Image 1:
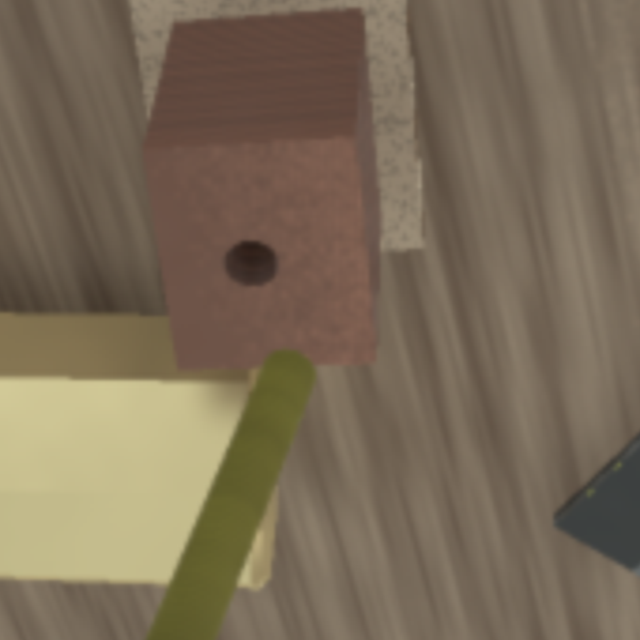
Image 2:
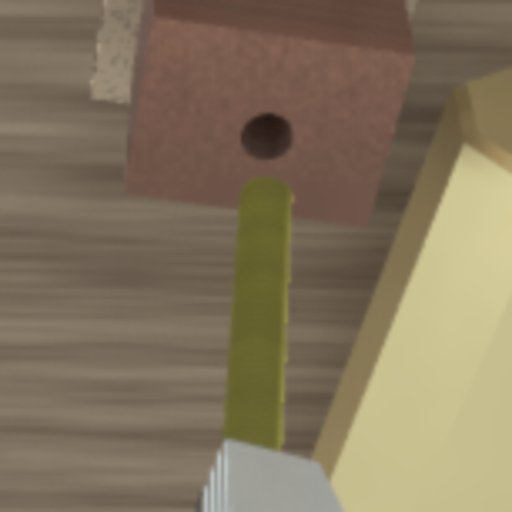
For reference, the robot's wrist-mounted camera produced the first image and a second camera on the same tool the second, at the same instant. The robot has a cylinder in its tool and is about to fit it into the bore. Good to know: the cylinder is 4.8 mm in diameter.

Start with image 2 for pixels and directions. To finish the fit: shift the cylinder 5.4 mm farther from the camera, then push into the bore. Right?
No. Tilt the cylinder's tail end 4 deg right and 9 deg closer to the camera, pivoting on its tip. Then make that move, and slide it straight in.

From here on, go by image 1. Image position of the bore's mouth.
(251,263)

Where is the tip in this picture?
(291,368)

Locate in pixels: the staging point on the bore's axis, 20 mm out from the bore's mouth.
(234,388)

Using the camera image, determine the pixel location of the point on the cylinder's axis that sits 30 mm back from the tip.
(198,595)

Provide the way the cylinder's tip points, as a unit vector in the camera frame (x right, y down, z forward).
[0.33, -0.51, 0.79]

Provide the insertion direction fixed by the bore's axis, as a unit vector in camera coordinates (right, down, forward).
[0.15, -0.54, 0.83]

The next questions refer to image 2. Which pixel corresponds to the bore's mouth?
(267,137)

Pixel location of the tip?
(265,193)

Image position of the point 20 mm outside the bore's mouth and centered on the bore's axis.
(272,245)

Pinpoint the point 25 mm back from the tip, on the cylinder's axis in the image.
(254,393)

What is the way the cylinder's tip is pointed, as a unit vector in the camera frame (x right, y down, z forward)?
[0.09, -0.80, 0.59]

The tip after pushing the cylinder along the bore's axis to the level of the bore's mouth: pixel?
(261,89)

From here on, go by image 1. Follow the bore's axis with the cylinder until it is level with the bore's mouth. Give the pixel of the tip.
(302,246)

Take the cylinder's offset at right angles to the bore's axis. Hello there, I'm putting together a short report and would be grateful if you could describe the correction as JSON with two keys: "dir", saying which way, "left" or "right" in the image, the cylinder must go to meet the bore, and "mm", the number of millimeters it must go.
{"dir": "left", "mm": 4.7}

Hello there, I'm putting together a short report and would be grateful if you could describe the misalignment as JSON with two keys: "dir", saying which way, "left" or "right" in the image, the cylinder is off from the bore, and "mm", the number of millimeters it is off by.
{"dir": "right", "mm": 4.7}
